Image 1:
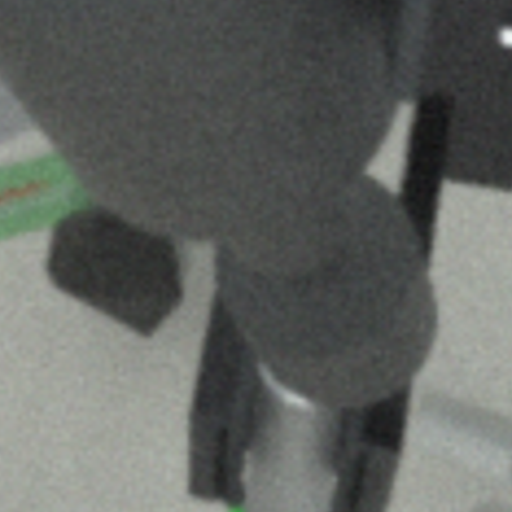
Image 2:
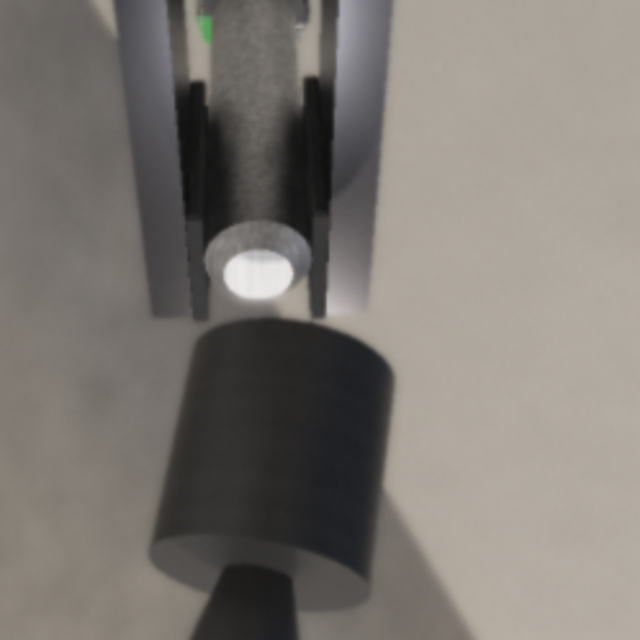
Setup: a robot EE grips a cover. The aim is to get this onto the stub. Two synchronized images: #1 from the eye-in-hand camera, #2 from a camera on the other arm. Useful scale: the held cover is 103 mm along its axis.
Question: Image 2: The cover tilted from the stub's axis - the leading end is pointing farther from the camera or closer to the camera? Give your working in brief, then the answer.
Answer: If it were straight, the cover would be seen about 49° from end-on
It's seen about 63° from end-on
Its rear end leans 63 - 49 = 14° farther from the camera, so its leading end points closer to the camera
=> Closer

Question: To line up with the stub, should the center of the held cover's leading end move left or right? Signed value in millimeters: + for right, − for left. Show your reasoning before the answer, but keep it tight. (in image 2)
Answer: Leading end at (292, 368), stub at (258, 274)
Gap along the axis ≈ 11.3 mm
Pushed straight on, it lands at (288, 282)
Its miss has a component of 30.0 px right
Scale that way ≈ 10.02 px/mm
Offset = 30.0 / 10.02 = 3.0 mm
=> -3.0

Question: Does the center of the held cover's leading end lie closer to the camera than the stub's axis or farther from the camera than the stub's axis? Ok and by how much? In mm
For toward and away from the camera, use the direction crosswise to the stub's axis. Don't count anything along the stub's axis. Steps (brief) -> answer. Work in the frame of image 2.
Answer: Image 2: leading end at (292, 368), stub at (258, 274)
Image 1: leading end at (343, 317), stub at (308, 351)
Let g be the gap along the axis, d the offset away from image 2's camera, and s the offset to the right in image 2
s ≈ 3.0 mm
In image 2 it looks 8.8 mm out along the axis: 0.7 g + 0.72 d - 0.01 s = 8.8
In image 1 it looks 4.0 mm out along the axis: 0.46 g - 0.89 d - 0.01 s = 4.0
Solving: g = 11.3 mm, d = 1.3 mm
=> Farther, 1.3 mm

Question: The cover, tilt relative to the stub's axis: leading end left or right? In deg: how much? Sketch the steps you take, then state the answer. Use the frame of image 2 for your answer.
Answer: Leading end at (292, 368)
20 mm back along its center line: (258, 573)
If it were straight, that would be at (301, 552)
The difference has a component of 43.8 px left
At about 12.0 px/mm, that's 43.8 / 12.0 = 3.6 mm
Its rear end leans asin(3.6 / 20) = 10° that way, so its leading end points right
=> Right, 10°

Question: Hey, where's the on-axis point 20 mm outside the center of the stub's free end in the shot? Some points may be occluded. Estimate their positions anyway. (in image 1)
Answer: (321, 261)

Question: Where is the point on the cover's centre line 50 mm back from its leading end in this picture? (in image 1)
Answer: (258, 144)

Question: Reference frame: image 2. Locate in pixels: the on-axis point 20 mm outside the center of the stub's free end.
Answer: (261, 433)

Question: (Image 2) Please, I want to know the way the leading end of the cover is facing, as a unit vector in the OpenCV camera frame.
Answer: [0.19, -0.86, 0.47]

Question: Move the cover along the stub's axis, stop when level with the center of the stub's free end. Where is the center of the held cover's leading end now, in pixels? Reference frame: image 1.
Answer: (334, 366)
